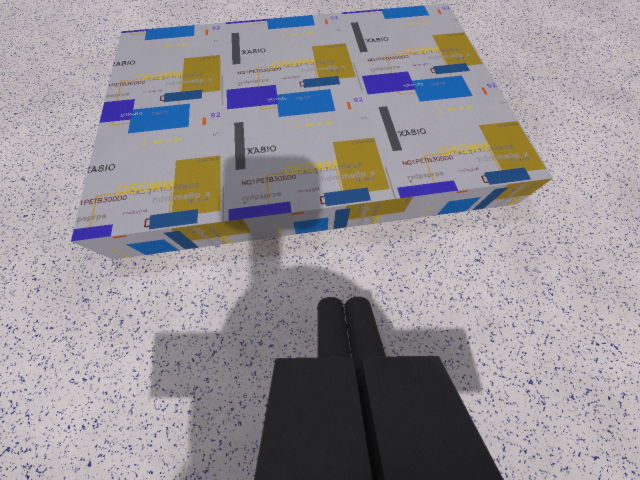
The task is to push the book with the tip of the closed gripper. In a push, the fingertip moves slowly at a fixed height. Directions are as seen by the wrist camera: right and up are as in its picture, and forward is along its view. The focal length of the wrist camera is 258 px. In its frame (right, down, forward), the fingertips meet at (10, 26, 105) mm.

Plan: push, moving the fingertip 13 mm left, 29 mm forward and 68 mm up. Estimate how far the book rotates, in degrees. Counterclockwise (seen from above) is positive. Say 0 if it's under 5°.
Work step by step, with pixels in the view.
The push goes from (343, 304) to (313, 158).
In the view, it goes mostly up.
The center of mass is at (305, 111).
The push's line passes through the center of mass.
Pushing up, through the center of mass, slides it with almost no turn.
Answer: 0

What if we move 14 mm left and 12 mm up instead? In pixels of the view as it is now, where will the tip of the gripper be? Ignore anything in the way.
(307, 274)
